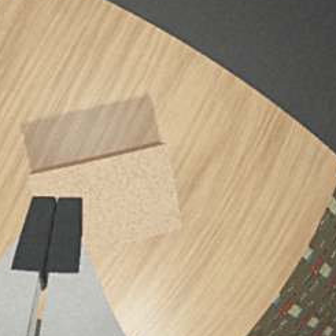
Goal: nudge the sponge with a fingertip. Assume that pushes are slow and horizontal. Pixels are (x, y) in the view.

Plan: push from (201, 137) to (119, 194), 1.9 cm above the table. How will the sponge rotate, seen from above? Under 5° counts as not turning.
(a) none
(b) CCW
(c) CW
a
